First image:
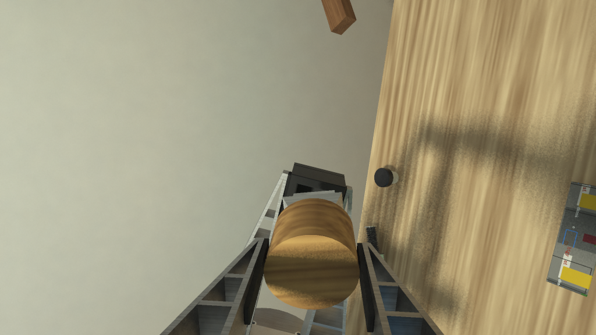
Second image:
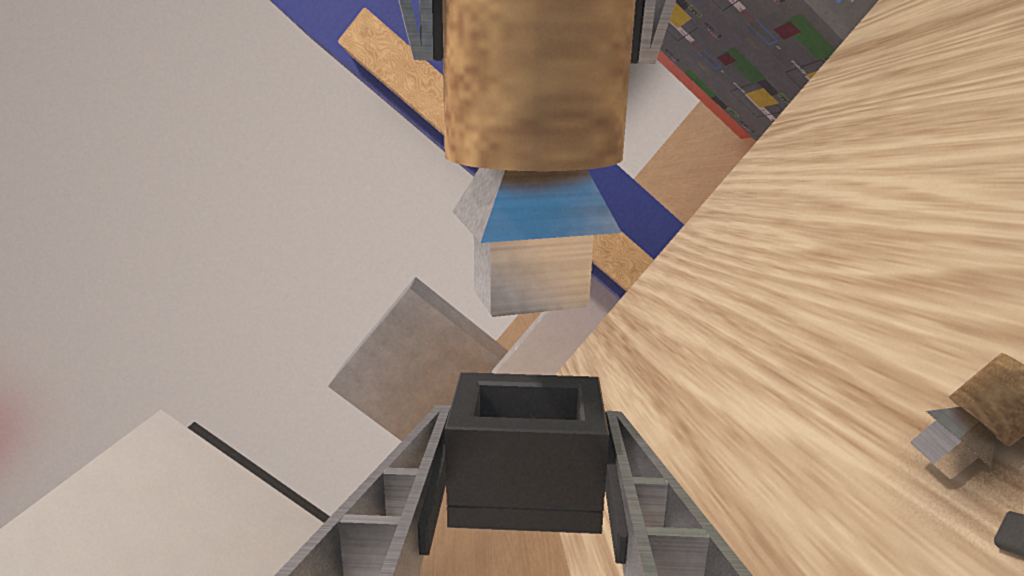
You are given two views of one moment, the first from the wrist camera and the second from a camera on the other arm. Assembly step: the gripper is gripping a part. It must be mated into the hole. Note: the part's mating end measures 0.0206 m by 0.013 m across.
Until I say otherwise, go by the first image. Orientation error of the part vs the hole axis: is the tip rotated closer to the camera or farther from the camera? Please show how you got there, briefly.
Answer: If it were straight, the part would be seen about 22° from end-on
It's seen about 24° from end-on
Its tail end leans 24 - 22 = 2° farther from the camera, so its tip points closer to the camera
Answer: closer
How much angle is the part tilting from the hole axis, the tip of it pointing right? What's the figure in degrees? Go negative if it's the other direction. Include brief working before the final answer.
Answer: Tip at (315, 203)
50 mm back along its center line: (312, 256)
If it were straight, that would be at (312, 253)
The difference has a component of 0.3 px right
At about 2.64 px/mm, that's 0.3 / 2.64 = 0.1 mm
Its tail end leans asin(0.1 / 50) = 0° that way
Answer: 0
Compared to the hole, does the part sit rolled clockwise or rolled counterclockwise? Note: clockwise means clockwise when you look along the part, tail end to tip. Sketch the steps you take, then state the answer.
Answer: Across its tip, its midline runs from (296, 204) to (334, 201)
Matched to the hole, that would run from (296, 198) to (334, 207)
So it's rolled about 20° counterclockwise
Answer: counterclockwise
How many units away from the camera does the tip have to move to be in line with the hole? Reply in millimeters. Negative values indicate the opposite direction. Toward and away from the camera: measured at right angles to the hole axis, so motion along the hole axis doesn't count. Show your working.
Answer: The first image: tip at (315, 203), hole at (313, 199)
The second image: tip at (530, 300), hole at (527, 399)
Let g be the gap along the axis, d the offset away from the first image's camera, and s the offset to the right in the first image
s ≈ 1.1 mm
In the first image it looks 1.5 mm out along the axis: 0.37 g + 0.93 d - 0.01 s = 1.5
In the second image it looks 20.1 mm out along the axis: 0.87 g - 0.48 d + 0.08 s = 20.1
Solving: g = 19.6 mm, d = -6.2 mm
Answer: 6.2
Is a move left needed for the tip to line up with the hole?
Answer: yes
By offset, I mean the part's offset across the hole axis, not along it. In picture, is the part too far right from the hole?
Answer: Yes
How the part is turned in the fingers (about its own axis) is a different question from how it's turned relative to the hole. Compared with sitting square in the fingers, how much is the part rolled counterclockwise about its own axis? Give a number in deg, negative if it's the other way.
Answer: 8
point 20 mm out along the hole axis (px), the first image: (312, 214)
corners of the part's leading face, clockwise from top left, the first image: (294, 193), (333, 190), (335, 212), (297, 215)
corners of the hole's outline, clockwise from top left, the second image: (479, 382), (578, 385), (581, 418), (472, 414)
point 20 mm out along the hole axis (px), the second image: (529, 309)
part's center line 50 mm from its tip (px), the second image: (537, 40)
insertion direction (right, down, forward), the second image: [-0.01, 0.94, 0.33]
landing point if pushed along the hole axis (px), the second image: (528, 385)
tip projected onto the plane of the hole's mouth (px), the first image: (316, 189)
